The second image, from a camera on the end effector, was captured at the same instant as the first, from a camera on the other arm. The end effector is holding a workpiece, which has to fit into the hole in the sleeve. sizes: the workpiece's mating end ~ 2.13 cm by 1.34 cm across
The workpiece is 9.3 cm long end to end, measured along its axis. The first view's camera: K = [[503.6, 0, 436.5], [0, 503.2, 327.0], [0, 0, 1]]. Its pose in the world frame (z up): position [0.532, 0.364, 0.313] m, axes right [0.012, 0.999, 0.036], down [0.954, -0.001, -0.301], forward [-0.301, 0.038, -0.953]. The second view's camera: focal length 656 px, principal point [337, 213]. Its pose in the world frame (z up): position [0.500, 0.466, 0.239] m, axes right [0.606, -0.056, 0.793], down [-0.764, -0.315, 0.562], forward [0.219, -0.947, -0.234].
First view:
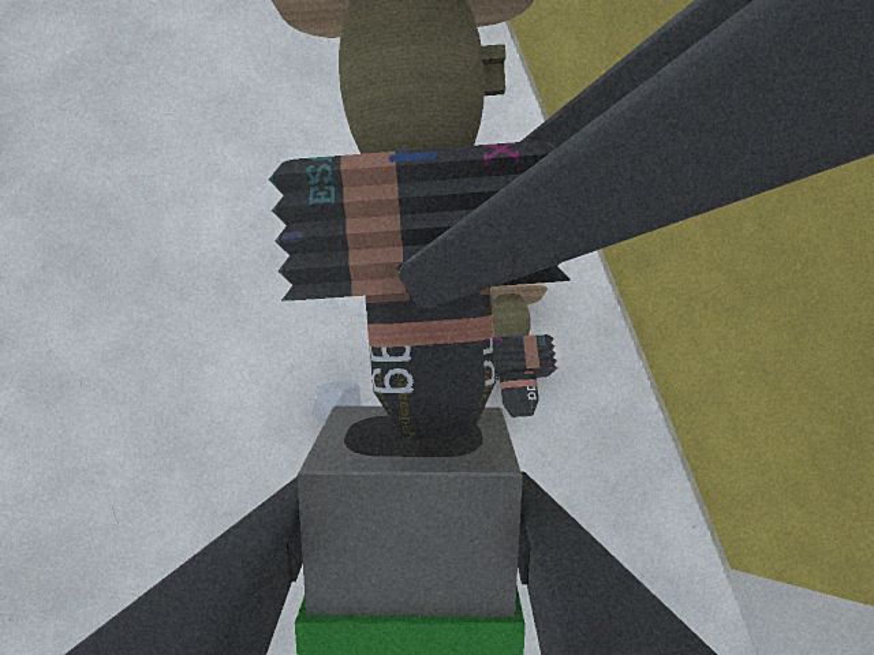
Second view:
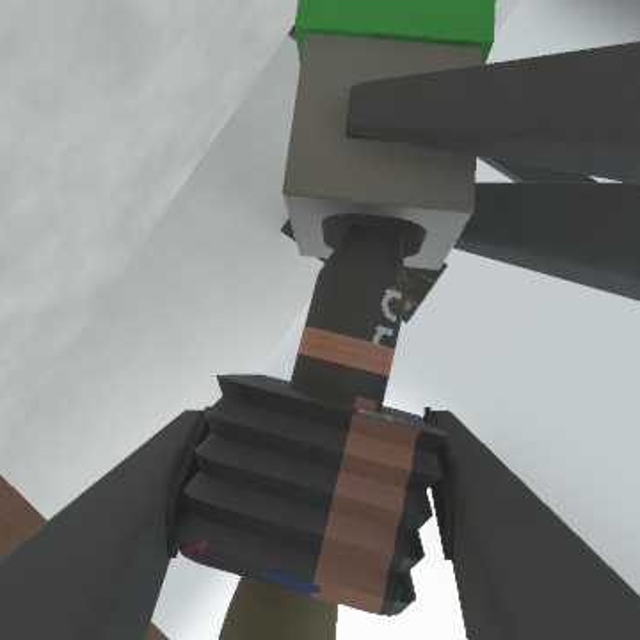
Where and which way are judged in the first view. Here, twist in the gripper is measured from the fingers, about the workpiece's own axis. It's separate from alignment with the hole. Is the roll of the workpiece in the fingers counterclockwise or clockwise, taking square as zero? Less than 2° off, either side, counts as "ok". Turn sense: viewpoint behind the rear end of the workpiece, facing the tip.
ok

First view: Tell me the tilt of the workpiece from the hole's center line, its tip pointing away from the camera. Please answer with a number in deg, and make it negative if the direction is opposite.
-8

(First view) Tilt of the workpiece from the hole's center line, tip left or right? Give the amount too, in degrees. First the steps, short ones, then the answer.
Tip at [437, 430]
50 mm back along its center line: [416, 140]
If it were straight, that would be at [440, 131]
The difference has a component of 23.8 px left
At about 6.21 px/mm, that's 23.8 / 6.21 = 3.8 mm
Its rear end leans asin(3.8 / 50) = 4° that way, so its tip points right
=> right, 4°

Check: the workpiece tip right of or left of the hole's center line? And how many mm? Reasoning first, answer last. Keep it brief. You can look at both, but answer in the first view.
Tip at [437, 430], hole at [414, 434]
Gap along the axis ≈ 1.0 mm
Pushed straight in, it lands at [437, 435]
Its miss has a component of 23.8 px right
Scale that way ≈ 5.6 px/mm
Offset = 23.8 / 5.6 = 4.2 mm
=> right, 4.2 mm

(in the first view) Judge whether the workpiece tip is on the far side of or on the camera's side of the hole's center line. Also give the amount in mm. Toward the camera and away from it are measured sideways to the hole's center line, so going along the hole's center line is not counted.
camera's side, 0.4 mm

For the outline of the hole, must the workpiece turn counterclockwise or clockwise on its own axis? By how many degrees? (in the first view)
0°

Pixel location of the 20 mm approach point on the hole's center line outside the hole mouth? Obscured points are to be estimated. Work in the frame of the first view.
[413, 325]

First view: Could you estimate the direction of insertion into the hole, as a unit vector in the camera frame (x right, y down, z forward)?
[-0.01, 0.97, 0.24]

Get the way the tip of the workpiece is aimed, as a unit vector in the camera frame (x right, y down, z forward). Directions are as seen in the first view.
[0.07, 0.99, 0.10]

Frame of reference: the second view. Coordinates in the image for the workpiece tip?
[374, 237]

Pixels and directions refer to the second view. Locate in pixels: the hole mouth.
[372, 238]

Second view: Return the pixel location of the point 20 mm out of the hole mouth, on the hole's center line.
[360, 362]

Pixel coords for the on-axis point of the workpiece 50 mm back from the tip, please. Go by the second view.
[292, 578]

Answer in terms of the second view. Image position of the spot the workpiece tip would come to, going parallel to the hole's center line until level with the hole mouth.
[375, 230]
